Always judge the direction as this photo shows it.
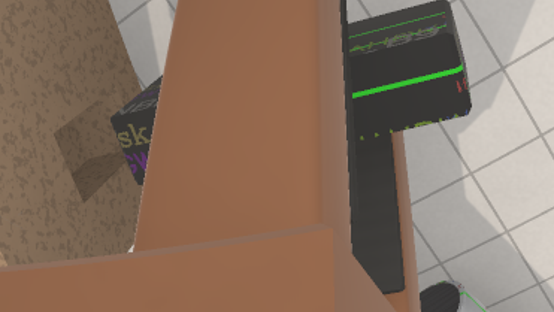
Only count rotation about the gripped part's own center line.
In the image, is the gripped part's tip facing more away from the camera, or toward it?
Away
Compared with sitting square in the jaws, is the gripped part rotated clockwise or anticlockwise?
Clockwise
